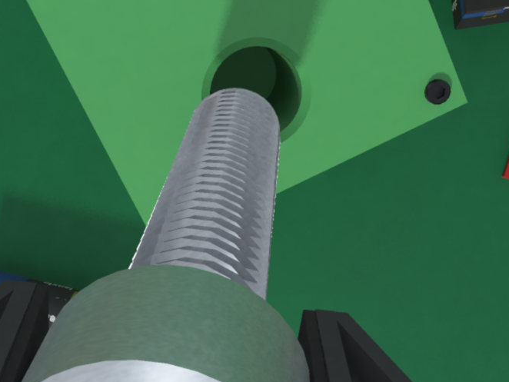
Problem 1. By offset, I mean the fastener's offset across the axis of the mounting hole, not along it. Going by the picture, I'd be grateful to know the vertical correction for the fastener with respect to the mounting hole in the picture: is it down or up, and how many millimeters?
Up, 6.4 mm

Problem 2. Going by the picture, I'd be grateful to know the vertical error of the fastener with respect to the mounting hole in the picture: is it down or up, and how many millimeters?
Down, 6.4 mm

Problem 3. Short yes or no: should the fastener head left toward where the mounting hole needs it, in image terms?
No

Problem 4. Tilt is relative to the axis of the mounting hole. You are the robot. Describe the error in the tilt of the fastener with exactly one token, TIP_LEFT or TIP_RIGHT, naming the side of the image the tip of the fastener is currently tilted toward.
TIP_RIGHT

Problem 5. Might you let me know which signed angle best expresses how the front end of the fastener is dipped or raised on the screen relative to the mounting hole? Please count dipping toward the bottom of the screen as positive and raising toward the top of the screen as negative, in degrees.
-10°

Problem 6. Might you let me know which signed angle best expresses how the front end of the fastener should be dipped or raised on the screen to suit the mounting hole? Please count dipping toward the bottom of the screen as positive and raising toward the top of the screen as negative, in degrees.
+10°

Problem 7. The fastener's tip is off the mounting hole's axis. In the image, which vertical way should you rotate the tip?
Down
